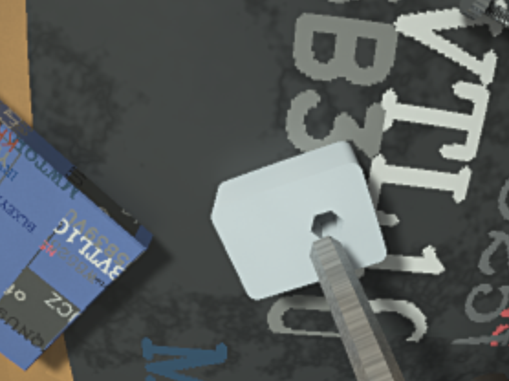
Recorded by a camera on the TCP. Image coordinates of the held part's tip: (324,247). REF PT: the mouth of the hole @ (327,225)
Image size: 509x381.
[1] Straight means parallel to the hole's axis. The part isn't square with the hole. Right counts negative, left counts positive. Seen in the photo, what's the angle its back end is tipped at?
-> -9.1°
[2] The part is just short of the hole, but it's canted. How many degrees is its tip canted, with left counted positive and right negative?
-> +9.1°
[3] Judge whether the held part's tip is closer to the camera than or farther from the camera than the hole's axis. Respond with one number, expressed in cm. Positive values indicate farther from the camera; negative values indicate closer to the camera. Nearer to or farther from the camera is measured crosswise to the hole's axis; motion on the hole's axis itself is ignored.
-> +0.40
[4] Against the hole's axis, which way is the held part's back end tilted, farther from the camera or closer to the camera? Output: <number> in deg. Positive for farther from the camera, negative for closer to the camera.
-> +11.5
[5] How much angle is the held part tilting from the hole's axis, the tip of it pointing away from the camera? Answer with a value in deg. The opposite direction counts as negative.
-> -11.5
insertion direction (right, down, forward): [0.01, -0.56, 0.83]
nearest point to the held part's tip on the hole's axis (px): (328,231)
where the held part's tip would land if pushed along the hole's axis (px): (323,242)
